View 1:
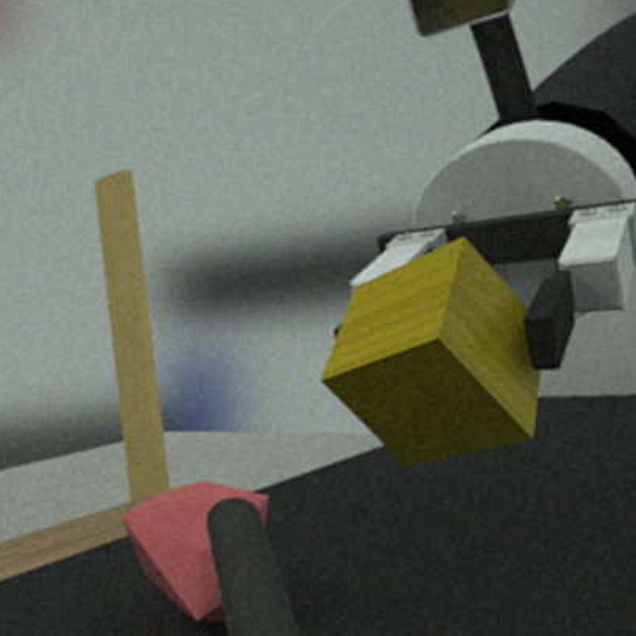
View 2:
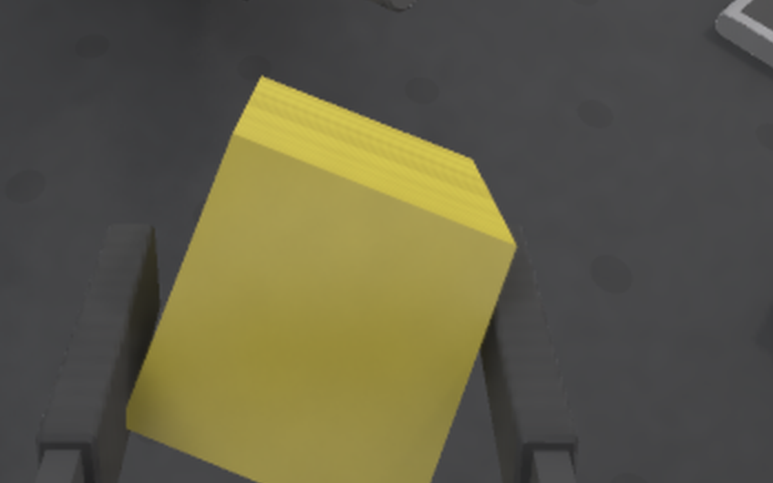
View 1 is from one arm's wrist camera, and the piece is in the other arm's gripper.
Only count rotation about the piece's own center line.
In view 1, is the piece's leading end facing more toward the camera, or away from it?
toward
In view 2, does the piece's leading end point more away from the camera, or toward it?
away
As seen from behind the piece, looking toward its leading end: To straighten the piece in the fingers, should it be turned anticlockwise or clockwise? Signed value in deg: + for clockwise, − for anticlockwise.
-21
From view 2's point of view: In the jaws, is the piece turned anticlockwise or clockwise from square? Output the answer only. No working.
clockwise
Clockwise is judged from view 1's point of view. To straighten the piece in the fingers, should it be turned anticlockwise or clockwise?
clockwise
